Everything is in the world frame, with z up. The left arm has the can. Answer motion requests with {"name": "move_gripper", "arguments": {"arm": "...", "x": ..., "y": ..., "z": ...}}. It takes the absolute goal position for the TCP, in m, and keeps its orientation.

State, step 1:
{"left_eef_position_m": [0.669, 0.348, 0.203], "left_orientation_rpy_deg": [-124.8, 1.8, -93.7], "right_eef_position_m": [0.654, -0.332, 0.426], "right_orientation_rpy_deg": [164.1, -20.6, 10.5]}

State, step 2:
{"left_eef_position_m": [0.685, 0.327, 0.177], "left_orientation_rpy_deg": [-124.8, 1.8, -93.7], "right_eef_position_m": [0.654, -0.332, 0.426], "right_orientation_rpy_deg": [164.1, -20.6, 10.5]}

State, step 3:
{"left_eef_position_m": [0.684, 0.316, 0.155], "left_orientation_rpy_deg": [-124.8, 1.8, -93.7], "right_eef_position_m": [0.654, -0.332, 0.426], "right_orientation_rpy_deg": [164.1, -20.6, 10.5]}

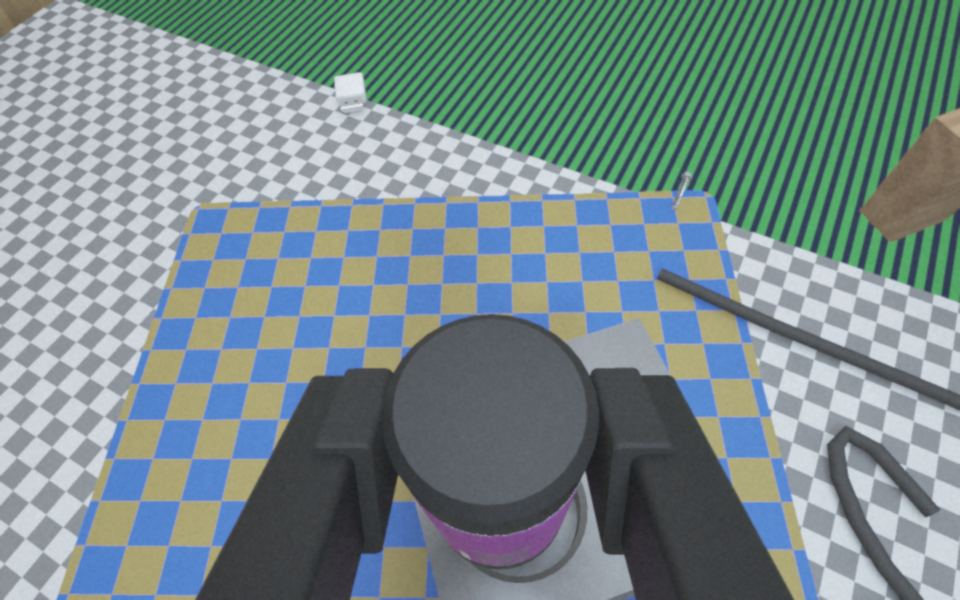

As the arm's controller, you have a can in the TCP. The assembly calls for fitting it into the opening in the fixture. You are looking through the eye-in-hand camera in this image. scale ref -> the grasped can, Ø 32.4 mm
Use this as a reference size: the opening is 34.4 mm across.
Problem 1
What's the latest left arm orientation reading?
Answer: [-124.8, 1.8, -93.7]

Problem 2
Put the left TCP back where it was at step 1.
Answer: {"name": "move_gripper", "arguments": {"arm": "left", "x": 0.669, "y": 0.348, "z": 0.203}}

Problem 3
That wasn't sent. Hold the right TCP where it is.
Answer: {"name": "move_gripper", "arguments": {"arm": "right", "x": 0.654, "y": -0.332, "z": 0.426}}
